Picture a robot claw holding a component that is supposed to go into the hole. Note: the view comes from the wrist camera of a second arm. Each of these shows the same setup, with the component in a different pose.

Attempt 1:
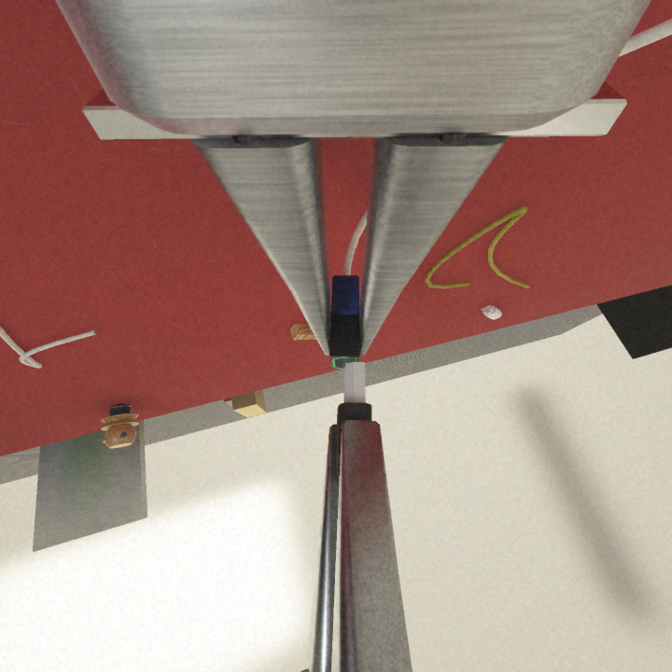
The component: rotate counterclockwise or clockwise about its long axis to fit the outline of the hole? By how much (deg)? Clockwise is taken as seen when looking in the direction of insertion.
Counterclockwise, 3.9°

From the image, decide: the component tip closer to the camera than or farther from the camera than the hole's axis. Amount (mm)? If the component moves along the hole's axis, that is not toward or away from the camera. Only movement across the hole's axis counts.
Farther, 4.8 mm
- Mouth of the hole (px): x=344, y=363
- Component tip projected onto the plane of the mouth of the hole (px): x=353, y=366

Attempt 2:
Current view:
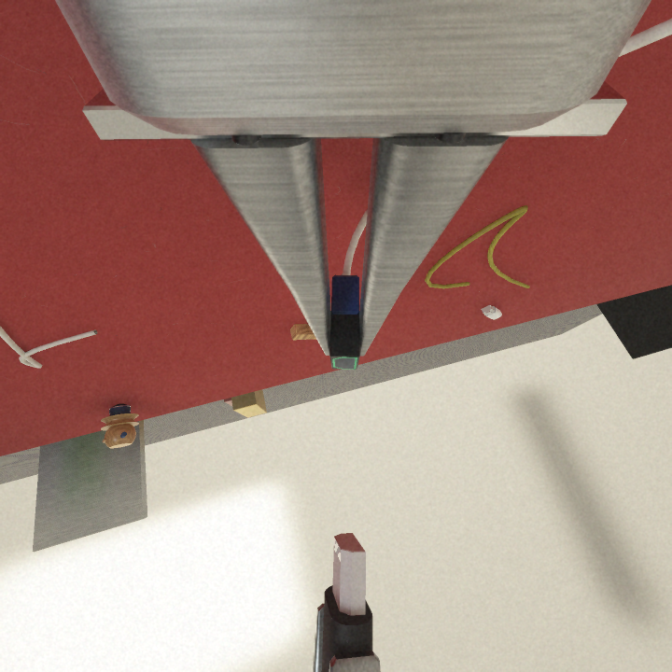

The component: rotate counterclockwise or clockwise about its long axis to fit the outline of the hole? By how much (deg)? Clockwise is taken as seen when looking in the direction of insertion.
Counterclockwise, 12.4°

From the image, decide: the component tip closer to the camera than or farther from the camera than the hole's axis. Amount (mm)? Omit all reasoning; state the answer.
Closer, 1.1 mm
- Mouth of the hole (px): x=344, y=363
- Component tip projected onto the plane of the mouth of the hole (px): x=349, y=362

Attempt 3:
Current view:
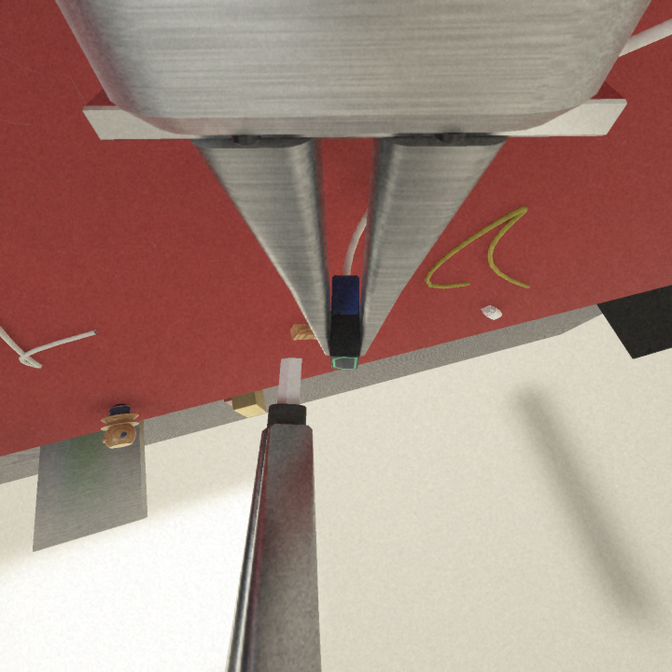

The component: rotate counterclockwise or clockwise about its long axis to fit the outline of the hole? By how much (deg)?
Counterclockwise, 9.3°

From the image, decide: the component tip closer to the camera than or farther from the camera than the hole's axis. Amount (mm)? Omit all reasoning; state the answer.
Closer, 8.8 mm
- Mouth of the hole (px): x=344, y=363
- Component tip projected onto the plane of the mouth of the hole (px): x=292, y=356

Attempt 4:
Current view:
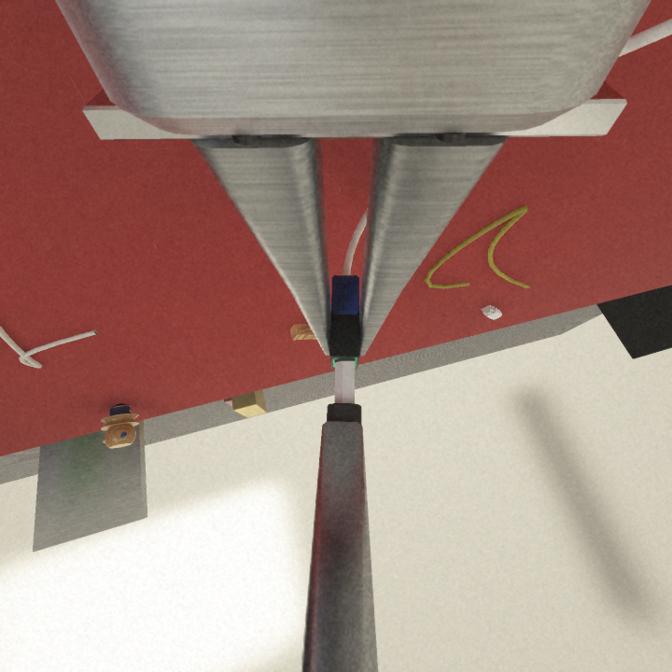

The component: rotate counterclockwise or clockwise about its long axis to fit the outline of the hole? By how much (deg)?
0.0°

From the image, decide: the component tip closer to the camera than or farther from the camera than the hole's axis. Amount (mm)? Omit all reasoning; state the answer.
0.0 mm
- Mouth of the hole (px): x=344, y=363
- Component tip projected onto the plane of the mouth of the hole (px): x=344, y=363

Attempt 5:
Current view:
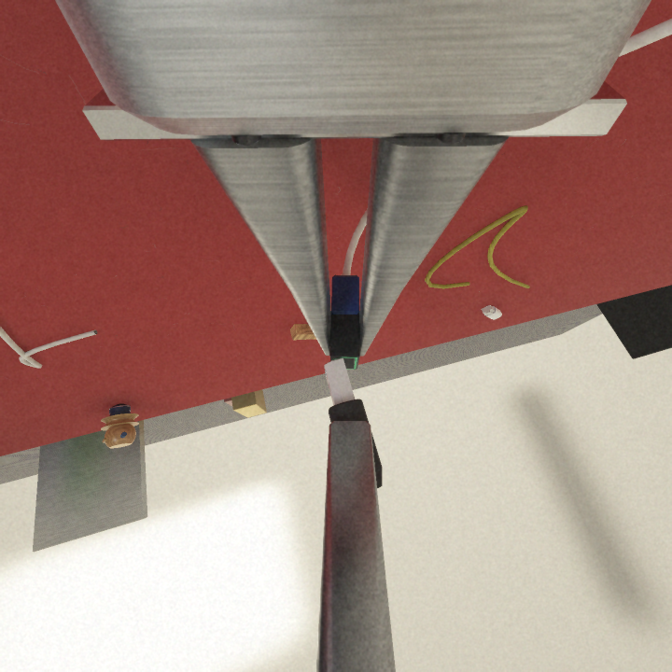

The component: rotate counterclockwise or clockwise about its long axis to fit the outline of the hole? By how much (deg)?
Counterclockwise, 2.6°

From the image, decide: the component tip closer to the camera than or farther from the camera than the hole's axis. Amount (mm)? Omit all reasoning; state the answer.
Closer, 2.1 mm
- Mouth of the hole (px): x=344, y=363
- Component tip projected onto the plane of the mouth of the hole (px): x=333, y=362

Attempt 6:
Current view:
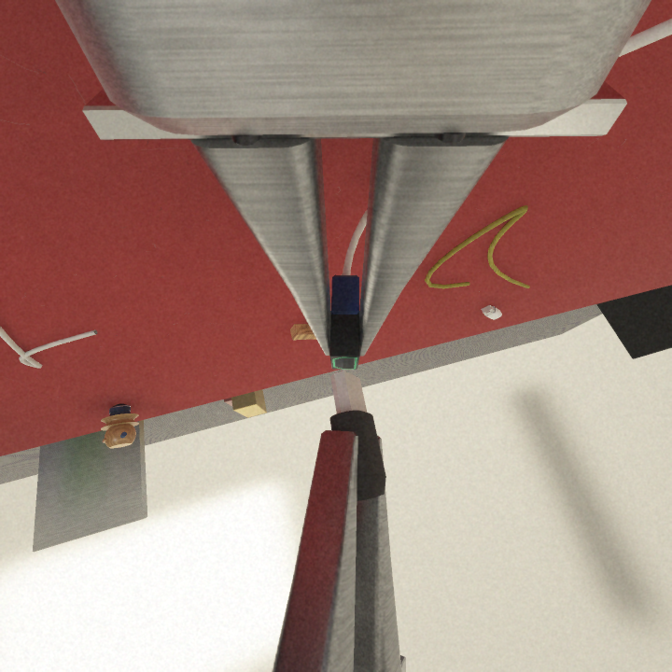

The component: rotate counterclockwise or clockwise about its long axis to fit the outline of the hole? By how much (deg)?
Clockwise, 25.4°

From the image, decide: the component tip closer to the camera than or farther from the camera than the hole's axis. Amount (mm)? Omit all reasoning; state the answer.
Farther, 5.5 mm
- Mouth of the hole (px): x=344, y=363
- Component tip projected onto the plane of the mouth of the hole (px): x=344, y=366

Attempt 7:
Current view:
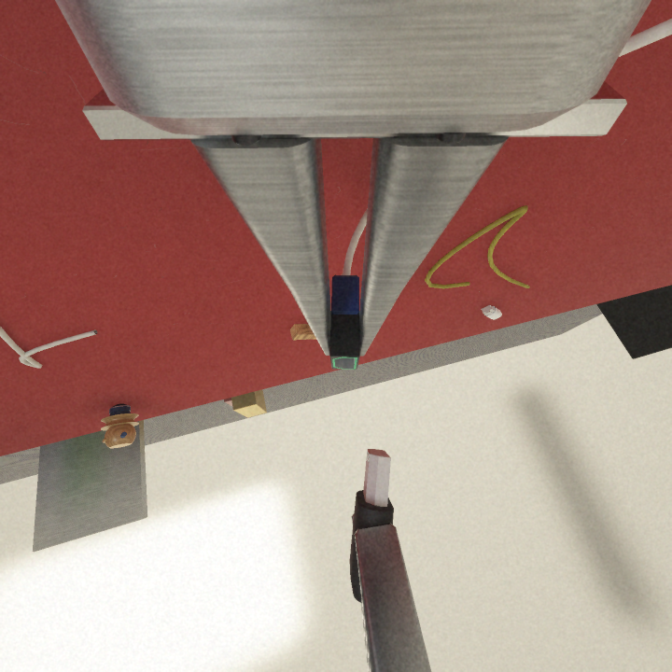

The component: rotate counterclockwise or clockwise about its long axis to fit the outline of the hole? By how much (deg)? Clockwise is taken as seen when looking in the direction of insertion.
Counterclockwise, 0.7°

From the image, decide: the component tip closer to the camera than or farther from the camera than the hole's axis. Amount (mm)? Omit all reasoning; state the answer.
Farther, 5.5 mm
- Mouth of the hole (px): x=344, y=363
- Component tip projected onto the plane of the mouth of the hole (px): x=375, y=366

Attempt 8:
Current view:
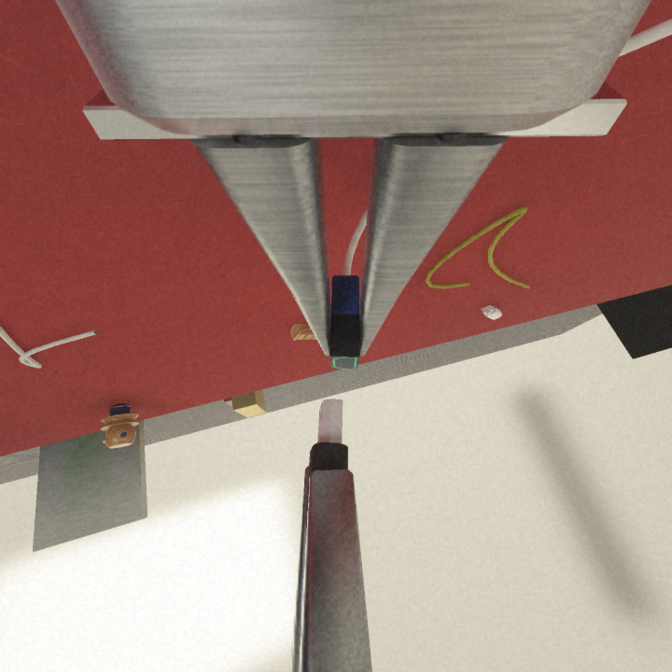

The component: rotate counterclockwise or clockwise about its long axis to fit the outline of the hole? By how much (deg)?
Counterclockwise, 10.1°

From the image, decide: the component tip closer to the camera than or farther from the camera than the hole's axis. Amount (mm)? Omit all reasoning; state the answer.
Farther, 4.0 mm
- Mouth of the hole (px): x=344, y=363
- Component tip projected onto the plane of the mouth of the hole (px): x=331, y=365
